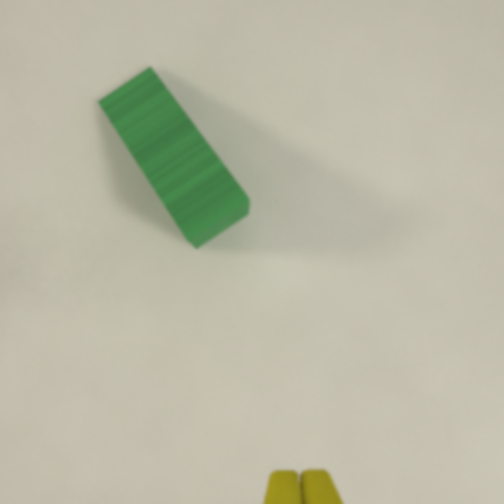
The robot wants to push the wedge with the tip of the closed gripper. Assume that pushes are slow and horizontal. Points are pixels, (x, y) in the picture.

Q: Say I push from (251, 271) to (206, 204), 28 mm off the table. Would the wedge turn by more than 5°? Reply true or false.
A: false
